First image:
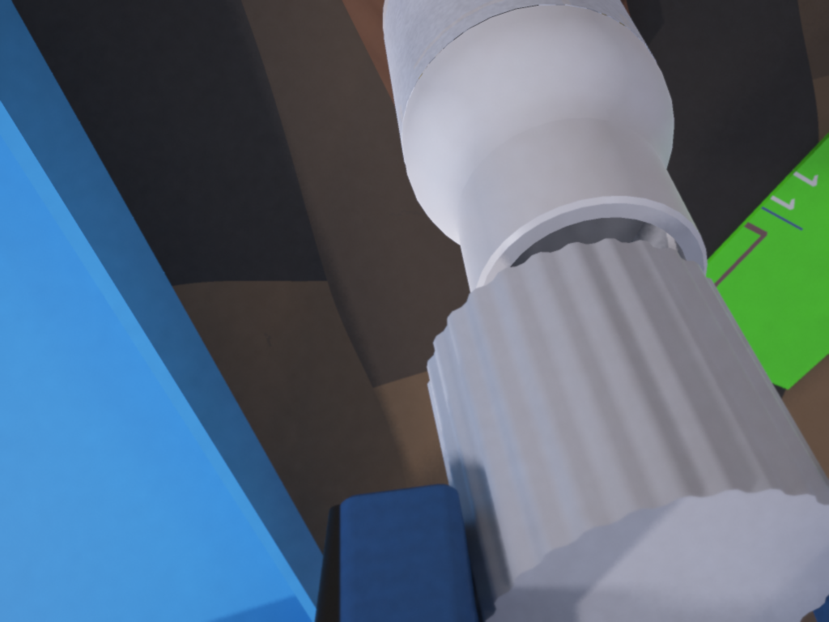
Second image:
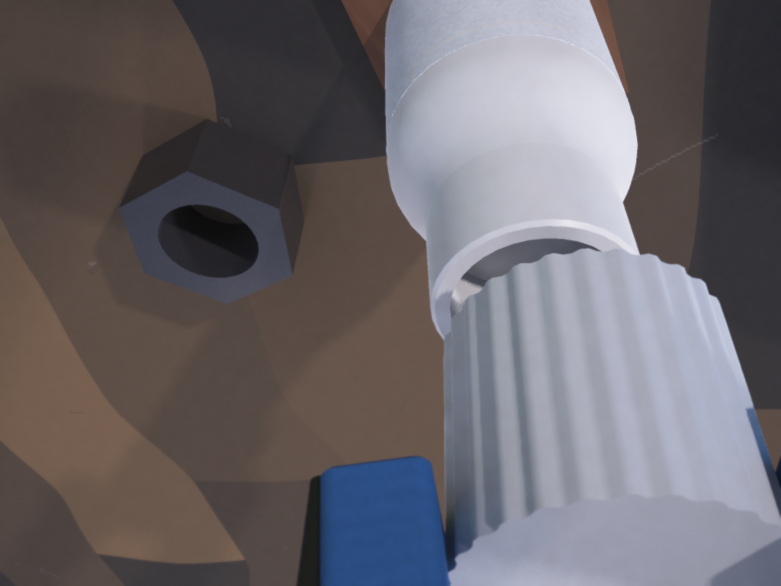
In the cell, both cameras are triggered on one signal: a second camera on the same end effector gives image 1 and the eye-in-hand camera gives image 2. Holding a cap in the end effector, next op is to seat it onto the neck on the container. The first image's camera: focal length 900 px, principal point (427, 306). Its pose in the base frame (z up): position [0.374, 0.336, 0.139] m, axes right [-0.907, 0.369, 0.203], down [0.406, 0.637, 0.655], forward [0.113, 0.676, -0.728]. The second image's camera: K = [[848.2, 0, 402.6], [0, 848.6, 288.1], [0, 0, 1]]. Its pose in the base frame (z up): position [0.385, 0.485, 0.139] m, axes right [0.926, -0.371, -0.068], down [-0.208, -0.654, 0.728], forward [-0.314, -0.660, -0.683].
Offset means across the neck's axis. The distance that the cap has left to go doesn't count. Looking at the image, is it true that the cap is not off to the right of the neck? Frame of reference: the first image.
Yes

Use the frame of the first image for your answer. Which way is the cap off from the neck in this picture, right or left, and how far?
Left, 4 mm

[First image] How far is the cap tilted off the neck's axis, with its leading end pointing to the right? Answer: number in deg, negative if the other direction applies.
-3

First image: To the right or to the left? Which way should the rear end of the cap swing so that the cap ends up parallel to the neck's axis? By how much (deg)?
left, 3°

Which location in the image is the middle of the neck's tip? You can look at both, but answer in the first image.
(591, 293)

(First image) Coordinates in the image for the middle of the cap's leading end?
(575, 355)

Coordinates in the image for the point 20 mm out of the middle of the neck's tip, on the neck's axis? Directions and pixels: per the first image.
(642, 436)

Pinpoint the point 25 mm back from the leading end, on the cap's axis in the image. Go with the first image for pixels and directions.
(656, 566)

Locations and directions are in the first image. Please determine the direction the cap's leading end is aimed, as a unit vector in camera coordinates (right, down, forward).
[-0.16, -0.68, 0.71]

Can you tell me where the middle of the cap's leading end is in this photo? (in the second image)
(581, 350)

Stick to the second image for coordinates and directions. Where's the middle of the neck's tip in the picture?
(538, 304)

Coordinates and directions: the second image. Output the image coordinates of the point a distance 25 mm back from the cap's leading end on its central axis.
(614, 552)

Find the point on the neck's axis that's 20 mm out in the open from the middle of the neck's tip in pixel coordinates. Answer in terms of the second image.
(564, 440)

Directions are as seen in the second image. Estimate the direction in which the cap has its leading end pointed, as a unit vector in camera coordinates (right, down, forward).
[0.03, -0.71, 0.71]

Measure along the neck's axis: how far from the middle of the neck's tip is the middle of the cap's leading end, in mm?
8 mm

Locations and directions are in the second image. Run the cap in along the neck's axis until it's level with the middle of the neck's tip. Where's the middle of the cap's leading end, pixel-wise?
(569, 299)

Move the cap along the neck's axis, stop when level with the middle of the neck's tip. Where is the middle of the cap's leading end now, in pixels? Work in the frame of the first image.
(558, 302)
